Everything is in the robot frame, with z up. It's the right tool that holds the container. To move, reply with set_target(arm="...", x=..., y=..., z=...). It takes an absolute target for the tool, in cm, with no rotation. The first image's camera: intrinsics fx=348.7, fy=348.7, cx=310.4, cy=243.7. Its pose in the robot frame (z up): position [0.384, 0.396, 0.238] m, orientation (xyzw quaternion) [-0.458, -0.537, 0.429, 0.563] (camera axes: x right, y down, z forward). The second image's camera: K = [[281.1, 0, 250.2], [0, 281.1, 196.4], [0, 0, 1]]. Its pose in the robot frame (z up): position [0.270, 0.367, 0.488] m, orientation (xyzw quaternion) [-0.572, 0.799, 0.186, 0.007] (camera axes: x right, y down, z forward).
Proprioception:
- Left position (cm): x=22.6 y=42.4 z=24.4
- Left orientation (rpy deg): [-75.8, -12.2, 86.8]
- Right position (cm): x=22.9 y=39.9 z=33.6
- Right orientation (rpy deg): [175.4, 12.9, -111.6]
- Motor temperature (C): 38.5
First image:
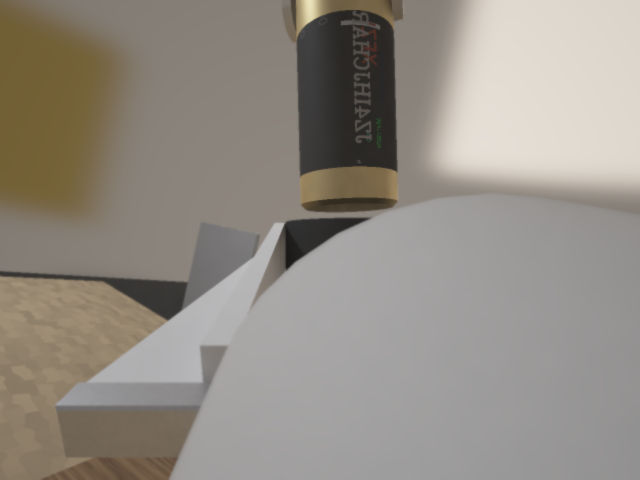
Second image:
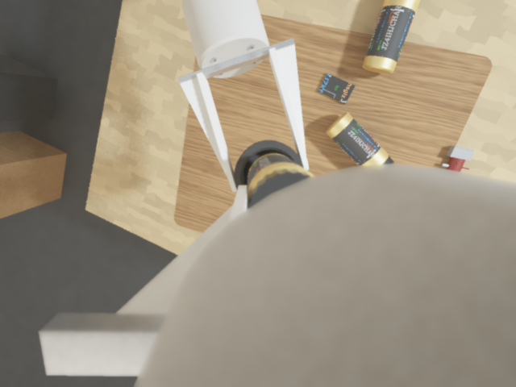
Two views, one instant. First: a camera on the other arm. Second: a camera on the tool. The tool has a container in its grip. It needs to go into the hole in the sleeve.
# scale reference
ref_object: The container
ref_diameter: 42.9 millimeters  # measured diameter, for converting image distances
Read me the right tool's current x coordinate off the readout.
22.9 cm
